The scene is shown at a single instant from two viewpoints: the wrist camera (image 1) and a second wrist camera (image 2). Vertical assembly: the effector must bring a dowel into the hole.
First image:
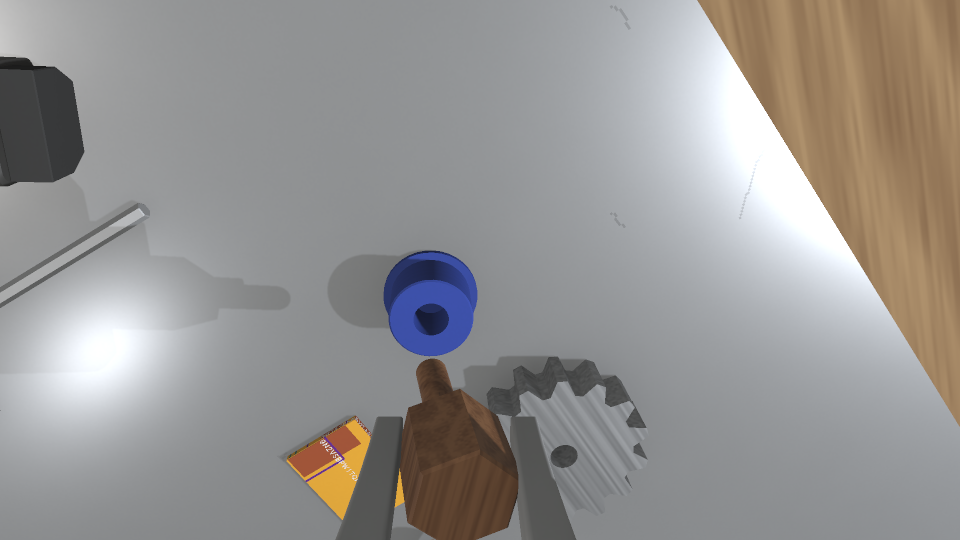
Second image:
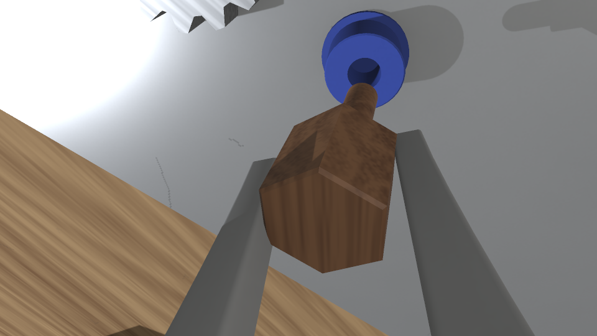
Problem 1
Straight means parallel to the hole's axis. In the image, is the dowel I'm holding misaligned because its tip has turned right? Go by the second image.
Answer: Yes
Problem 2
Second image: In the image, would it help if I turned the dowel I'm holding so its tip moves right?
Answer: No
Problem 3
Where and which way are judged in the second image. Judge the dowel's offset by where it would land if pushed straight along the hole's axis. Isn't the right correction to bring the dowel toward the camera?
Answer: No
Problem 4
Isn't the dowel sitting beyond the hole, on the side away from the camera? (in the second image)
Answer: No
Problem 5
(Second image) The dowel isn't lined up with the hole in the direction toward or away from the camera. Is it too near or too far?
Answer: Too near
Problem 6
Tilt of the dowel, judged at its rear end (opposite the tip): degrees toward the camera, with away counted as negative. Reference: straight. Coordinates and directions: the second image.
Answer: -2°
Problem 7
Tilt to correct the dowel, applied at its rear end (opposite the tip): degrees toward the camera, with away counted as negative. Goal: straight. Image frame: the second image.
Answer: 2°
